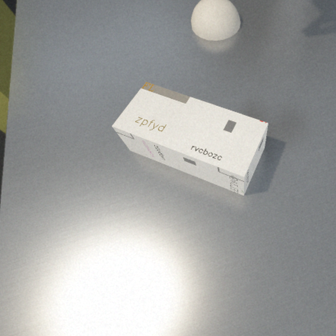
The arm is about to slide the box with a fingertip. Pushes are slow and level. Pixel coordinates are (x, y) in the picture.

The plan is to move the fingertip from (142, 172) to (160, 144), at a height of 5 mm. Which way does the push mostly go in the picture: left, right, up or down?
up

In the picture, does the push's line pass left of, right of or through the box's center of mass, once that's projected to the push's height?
Left of it

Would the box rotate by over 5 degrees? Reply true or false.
true
